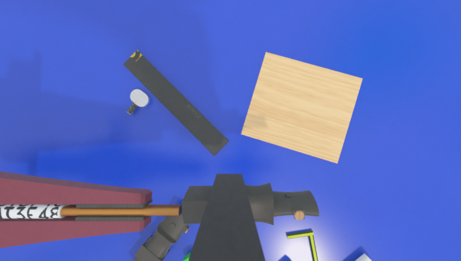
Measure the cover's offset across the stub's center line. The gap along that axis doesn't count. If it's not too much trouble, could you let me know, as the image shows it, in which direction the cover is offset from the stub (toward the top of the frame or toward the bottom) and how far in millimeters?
Toward the top of the frame, 3.3 mm
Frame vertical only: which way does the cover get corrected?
Toward the bottom
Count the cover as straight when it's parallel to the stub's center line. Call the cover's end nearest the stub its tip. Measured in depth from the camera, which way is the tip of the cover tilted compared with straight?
Away from the camera
